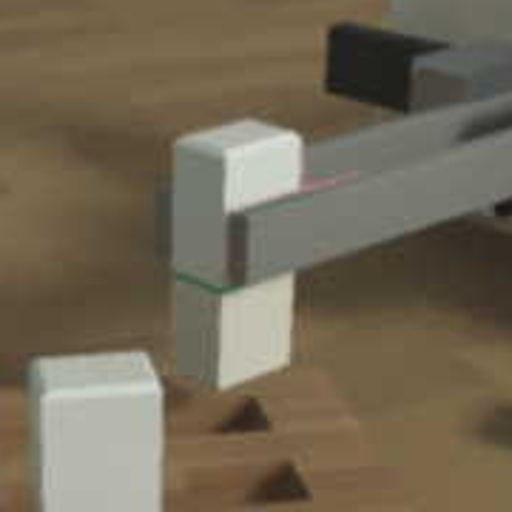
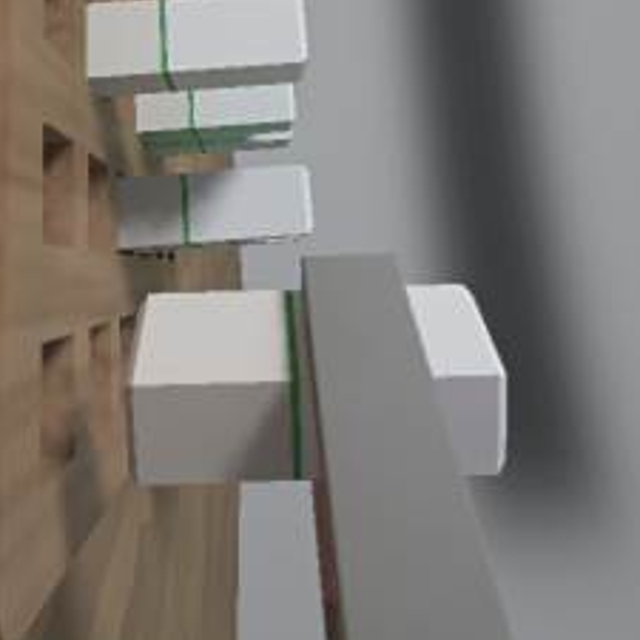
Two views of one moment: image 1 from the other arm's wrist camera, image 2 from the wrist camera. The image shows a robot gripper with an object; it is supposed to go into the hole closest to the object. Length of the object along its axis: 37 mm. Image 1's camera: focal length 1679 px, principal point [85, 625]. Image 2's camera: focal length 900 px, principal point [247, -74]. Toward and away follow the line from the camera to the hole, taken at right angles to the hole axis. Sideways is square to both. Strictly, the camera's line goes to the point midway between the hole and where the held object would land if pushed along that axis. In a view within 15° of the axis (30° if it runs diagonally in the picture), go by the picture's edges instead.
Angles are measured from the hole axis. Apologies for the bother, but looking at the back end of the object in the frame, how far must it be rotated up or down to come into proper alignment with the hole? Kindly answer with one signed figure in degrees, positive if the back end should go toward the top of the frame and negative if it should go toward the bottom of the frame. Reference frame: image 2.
+2°
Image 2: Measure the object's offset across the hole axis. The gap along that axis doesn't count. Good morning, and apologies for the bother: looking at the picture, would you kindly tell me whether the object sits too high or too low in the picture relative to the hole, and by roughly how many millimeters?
Too high, by 1 mm
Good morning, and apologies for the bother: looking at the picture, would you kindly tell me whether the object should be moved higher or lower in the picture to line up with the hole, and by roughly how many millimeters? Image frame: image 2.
Lower, by 1 mm
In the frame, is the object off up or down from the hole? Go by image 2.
up
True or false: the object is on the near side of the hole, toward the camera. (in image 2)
True
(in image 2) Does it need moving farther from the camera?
Yes.
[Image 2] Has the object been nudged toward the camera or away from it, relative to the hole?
Toward it
